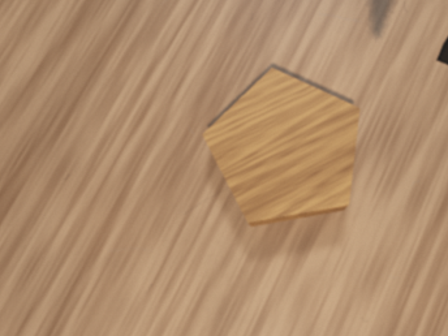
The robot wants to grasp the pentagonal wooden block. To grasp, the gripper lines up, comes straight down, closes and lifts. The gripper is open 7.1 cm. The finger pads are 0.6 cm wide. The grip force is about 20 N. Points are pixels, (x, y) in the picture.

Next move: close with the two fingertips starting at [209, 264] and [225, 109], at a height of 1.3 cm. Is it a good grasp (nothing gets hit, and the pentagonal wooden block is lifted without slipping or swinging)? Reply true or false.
false
